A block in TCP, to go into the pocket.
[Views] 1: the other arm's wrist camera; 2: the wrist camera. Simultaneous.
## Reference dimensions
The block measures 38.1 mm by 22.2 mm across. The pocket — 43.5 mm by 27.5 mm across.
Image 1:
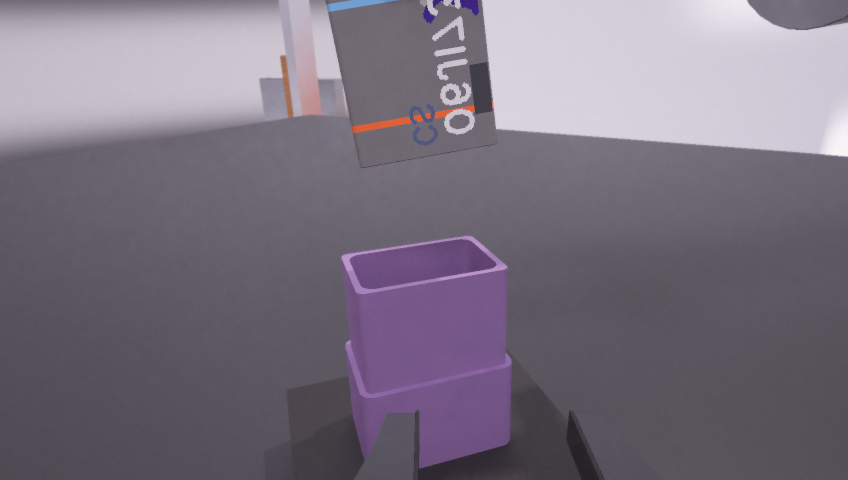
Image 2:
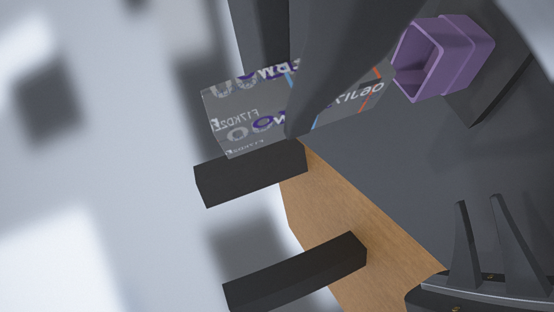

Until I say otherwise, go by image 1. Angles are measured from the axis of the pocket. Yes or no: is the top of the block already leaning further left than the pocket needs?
yes
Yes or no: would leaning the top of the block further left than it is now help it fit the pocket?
no
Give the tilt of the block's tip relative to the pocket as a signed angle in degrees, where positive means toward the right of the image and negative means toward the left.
+7°
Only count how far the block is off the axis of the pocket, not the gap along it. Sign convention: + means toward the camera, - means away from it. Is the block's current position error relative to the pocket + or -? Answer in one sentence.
The error is +.
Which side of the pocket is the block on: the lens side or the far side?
the lens side
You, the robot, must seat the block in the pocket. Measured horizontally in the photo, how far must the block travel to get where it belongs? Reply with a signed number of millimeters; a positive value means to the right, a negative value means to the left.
-2.9 mm
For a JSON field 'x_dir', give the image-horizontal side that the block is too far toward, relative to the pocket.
right
